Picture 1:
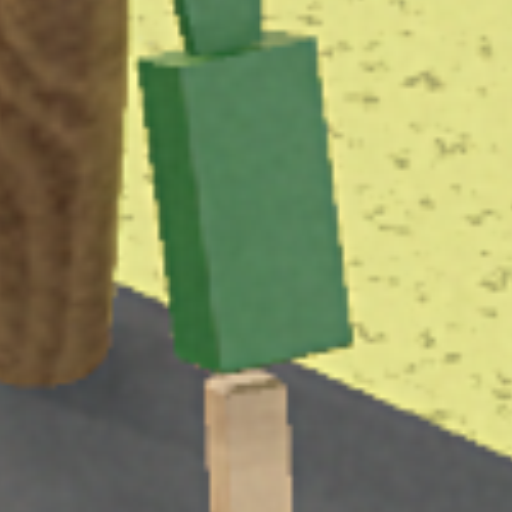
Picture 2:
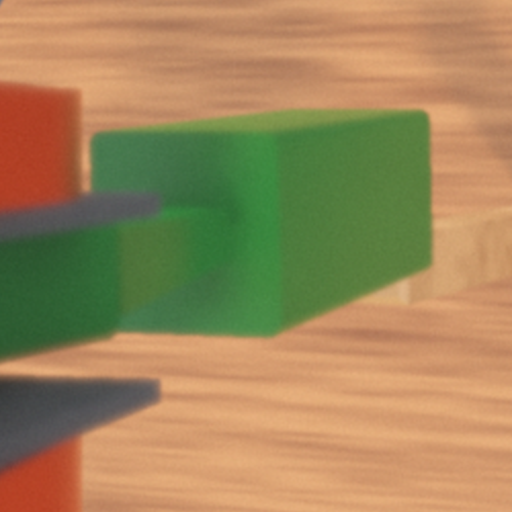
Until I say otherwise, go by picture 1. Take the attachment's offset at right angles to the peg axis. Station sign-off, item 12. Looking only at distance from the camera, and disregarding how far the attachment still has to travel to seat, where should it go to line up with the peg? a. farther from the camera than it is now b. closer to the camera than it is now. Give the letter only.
a

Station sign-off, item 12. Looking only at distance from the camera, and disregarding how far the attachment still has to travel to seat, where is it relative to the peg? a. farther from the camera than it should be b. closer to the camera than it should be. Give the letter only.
b

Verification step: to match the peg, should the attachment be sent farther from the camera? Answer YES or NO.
YES

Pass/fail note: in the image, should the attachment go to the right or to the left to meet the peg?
To the left

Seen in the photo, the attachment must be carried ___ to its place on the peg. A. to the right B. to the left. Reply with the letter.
B

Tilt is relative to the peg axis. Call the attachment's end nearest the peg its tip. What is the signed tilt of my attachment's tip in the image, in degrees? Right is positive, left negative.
4°

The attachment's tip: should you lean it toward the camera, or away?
away
